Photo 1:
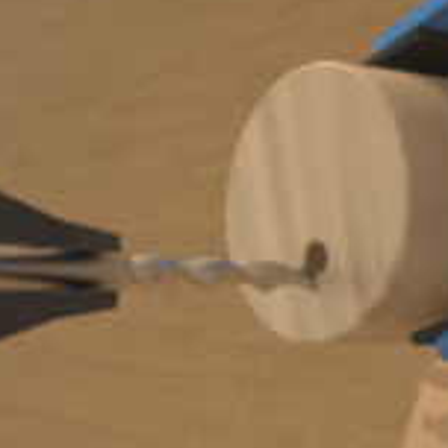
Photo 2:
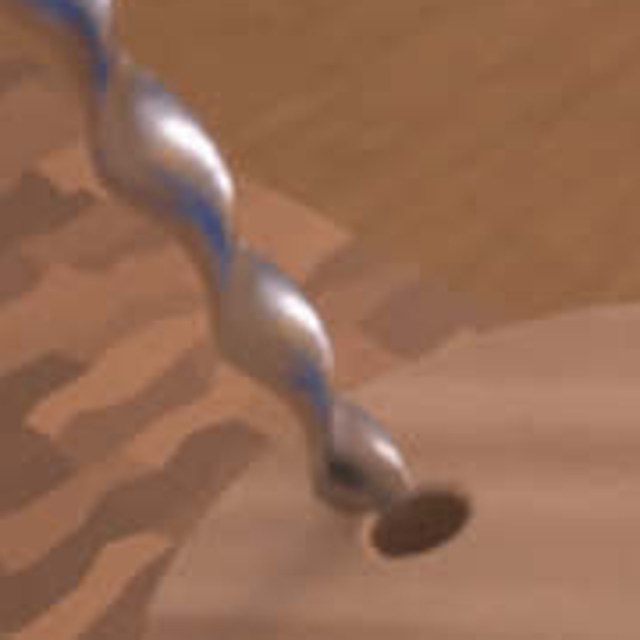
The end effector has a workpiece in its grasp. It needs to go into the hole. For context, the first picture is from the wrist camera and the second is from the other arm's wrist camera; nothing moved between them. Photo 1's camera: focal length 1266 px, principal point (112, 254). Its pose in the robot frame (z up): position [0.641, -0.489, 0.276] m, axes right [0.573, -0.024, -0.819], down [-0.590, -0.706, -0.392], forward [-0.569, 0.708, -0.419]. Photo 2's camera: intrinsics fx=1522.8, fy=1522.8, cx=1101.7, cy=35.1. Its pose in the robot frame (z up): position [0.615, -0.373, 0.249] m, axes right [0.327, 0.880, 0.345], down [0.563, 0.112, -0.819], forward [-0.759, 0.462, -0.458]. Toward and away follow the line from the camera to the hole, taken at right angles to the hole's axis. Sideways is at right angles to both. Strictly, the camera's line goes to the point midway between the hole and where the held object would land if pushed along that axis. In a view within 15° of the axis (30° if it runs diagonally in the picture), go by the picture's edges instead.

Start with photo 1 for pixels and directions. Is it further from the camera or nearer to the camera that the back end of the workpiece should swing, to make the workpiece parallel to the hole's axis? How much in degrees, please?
further, 13.4°
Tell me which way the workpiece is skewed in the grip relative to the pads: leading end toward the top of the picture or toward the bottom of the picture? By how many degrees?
0.0°
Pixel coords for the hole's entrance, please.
(314, 258)
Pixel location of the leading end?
(310, 278)
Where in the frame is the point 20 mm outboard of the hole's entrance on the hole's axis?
(197, 252)
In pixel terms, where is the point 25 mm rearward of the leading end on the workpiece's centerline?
(190, 274)
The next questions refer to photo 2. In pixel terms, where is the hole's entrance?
(417, 518)
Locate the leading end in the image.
(373, 497)
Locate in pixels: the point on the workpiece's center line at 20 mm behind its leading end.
(204, 236)
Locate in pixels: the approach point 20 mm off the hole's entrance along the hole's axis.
(330, 195)
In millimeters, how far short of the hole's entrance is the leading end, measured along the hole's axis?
0 mm
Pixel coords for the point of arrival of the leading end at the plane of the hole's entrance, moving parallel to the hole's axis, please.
(375, 504)
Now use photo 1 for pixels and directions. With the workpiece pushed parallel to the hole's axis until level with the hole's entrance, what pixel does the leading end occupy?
(313, 278)
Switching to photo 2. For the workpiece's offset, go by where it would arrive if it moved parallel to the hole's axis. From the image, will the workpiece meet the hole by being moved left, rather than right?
No
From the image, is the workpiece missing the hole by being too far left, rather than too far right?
Yes
